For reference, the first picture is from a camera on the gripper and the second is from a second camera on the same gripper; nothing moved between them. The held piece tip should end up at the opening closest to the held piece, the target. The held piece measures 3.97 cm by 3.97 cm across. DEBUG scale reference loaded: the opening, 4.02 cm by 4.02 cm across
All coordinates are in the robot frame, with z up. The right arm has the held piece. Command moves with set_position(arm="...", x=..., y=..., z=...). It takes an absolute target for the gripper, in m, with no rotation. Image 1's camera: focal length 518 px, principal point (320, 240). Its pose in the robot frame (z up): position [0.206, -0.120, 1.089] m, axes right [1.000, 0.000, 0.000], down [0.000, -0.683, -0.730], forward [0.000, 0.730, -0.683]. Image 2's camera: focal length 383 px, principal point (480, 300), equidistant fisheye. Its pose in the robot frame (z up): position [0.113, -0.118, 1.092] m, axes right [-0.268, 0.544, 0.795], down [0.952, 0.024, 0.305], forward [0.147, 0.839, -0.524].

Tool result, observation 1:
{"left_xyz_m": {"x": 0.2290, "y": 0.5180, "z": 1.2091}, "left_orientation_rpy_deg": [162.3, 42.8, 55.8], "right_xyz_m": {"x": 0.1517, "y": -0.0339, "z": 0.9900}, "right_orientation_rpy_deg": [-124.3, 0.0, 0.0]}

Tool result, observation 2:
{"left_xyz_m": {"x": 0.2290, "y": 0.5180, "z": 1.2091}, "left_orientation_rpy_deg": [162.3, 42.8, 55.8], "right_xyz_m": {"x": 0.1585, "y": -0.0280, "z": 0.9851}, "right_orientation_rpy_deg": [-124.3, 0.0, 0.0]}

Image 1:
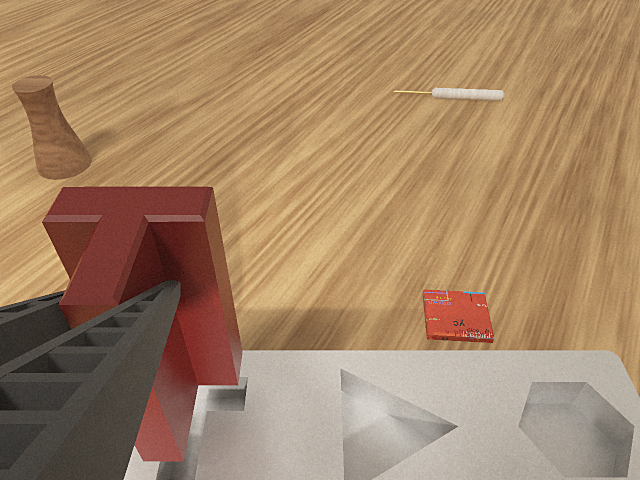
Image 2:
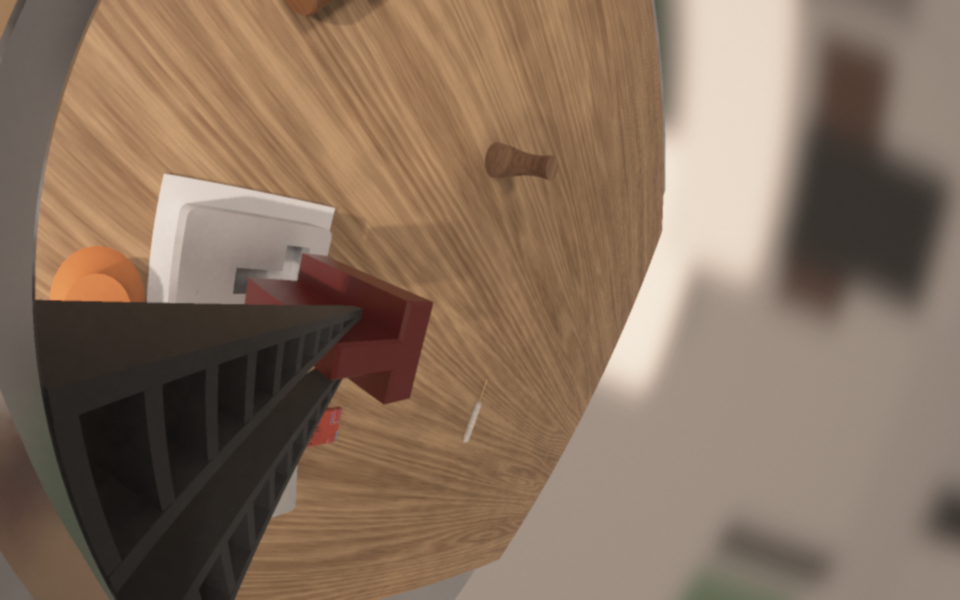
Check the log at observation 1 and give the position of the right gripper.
{"x": 0.1517, "y": -0.0339, "z": 0.9900}

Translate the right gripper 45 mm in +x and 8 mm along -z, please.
set_position(arm="right", x=0.2035, y=-0.0280, z=0.9771)
